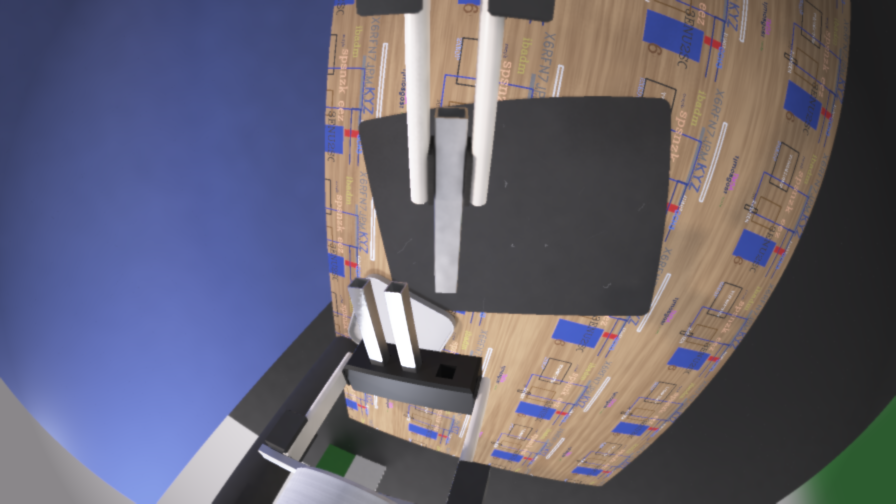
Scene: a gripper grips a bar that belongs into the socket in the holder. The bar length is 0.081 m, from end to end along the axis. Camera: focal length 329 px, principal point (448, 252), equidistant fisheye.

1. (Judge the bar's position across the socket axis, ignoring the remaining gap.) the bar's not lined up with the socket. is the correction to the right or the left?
to the left
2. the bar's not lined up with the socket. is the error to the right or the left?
to the right
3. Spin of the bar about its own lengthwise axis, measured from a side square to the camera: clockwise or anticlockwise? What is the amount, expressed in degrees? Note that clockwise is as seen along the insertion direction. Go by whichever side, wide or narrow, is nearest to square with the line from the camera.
0 degrees
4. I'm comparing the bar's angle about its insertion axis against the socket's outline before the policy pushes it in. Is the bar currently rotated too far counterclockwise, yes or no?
Yes.
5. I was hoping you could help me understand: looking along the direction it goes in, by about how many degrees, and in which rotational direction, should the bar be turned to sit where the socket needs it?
13° clockwise
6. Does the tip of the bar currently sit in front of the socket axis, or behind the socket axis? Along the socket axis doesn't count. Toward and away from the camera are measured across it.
in front
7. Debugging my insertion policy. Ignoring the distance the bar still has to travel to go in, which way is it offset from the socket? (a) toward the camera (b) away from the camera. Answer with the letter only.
a
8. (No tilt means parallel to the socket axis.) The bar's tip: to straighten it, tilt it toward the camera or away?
Toward, by 16°.
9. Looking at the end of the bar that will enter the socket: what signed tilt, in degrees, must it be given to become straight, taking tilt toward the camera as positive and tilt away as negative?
16°
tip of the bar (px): (446, 284)
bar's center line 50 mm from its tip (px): (448, 195)
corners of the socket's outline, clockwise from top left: (440, 363), (457, 366), (452, 379), (435, 376)
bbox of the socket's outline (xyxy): [435, 363, 457, 379]
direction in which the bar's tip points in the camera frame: [-0.02, 0.71, 0.71]
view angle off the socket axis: 40 degrees
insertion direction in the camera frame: [0.07, 0.87, 0.49]
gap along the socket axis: 70 mm
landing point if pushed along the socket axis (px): (455, 379)
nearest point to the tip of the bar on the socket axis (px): (435, 276)
